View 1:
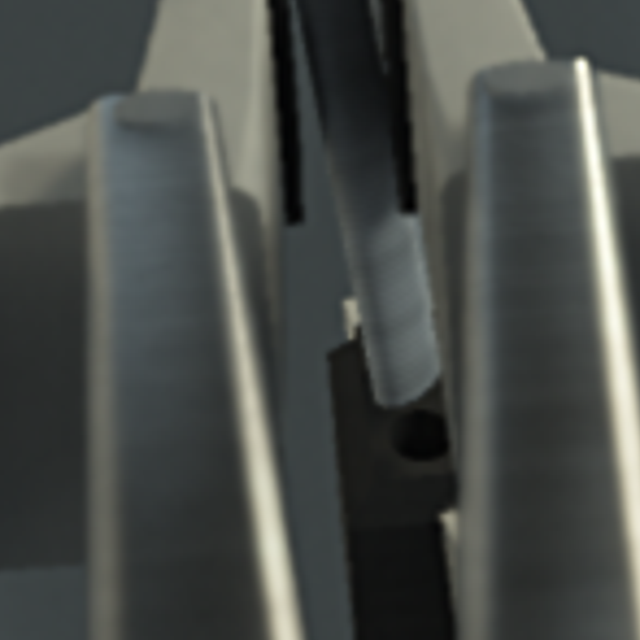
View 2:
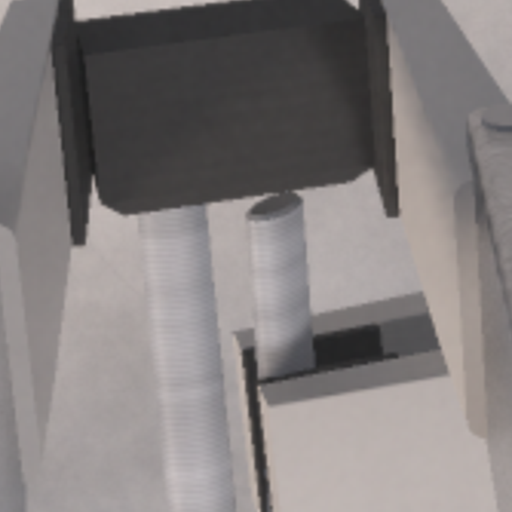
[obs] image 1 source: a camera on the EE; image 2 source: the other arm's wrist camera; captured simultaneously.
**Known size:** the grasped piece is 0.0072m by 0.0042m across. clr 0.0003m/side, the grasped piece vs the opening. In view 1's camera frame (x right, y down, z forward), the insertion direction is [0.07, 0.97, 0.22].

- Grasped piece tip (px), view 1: (409, 386)
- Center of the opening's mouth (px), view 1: (421, 435)
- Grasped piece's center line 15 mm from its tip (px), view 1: (372, 200)
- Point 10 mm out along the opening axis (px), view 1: (412, 309)
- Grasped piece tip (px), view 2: (274, 203)
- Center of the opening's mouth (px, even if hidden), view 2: (283, 172)
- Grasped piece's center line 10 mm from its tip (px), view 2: (280, 289)
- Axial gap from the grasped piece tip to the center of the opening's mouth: 3 mm
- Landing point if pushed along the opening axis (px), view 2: (271, 172)
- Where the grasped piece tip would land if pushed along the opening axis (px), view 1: (412, 428)
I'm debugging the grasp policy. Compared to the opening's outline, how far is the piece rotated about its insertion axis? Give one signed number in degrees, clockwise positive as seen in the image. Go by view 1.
31.6°
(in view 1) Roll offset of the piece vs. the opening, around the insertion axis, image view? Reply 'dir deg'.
cw 31.6
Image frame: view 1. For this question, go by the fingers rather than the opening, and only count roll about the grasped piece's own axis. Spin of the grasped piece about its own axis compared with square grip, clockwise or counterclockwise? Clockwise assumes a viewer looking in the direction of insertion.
Clockwise
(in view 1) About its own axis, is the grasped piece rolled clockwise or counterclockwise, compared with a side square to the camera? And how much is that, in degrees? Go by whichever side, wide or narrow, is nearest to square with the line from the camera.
32.2° clockwise
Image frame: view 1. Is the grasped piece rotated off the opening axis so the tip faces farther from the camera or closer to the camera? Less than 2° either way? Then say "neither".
neither
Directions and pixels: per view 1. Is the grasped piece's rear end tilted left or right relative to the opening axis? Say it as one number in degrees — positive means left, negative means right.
6.5
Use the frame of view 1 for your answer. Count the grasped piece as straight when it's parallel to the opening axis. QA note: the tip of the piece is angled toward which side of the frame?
Right
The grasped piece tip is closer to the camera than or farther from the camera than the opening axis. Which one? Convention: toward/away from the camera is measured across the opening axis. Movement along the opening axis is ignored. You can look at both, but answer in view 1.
Farther
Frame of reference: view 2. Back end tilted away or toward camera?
away
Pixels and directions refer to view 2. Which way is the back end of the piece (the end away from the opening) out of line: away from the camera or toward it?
Away from the camera
